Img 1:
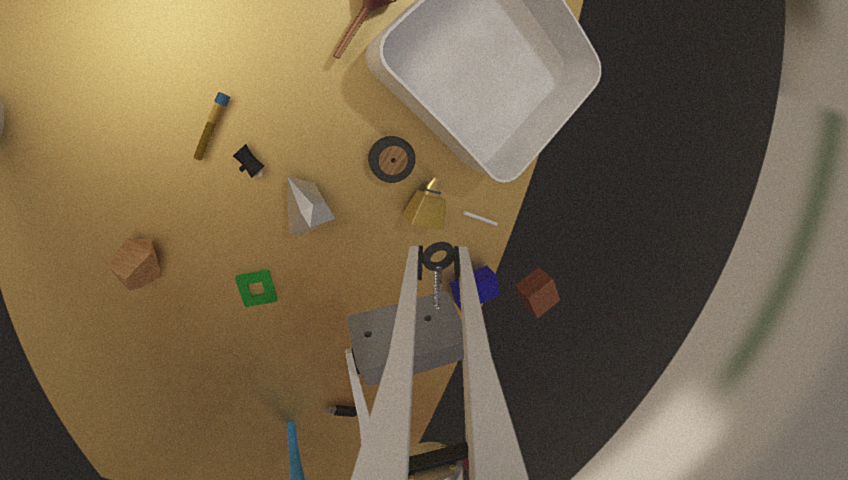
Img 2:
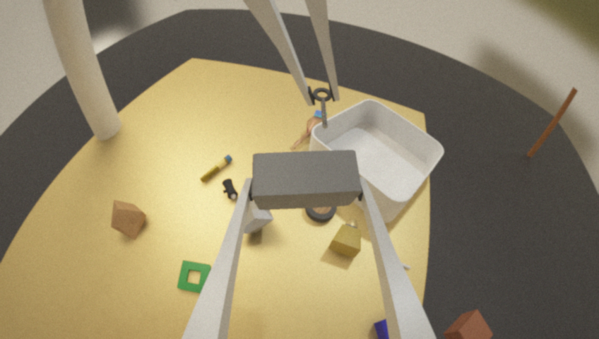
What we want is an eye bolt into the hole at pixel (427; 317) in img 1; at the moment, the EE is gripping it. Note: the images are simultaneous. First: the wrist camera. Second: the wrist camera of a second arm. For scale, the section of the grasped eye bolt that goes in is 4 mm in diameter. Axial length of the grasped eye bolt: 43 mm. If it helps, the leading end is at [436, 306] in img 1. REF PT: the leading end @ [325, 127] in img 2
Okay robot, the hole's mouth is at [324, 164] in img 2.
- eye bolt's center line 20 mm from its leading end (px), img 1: [437, 279]
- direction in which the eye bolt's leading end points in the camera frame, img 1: [0.00, 0.79, 0.62]
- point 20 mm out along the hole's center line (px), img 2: [321, 139]
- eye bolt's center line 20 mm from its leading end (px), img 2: [323, 107]
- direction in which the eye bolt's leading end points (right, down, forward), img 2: [0.00, 0.87, -0.49]
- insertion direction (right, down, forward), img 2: [0.06, 0.92, -0.38]
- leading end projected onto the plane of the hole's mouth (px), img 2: [329, 158]
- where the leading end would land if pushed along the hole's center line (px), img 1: [436, 329]

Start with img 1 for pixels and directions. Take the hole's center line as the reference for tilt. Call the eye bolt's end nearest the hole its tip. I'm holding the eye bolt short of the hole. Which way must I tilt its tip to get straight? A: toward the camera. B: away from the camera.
B

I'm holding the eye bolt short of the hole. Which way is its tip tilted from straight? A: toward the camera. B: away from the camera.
A

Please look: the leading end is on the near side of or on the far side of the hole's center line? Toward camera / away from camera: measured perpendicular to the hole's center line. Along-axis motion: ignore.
near side

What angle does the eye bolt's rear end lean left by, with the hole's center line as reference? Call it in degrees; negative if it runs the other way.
-1

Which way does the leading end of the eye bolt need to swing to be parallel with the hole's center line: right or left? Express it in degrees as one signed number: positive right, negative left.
1

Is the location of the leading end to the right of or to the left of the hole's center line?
right
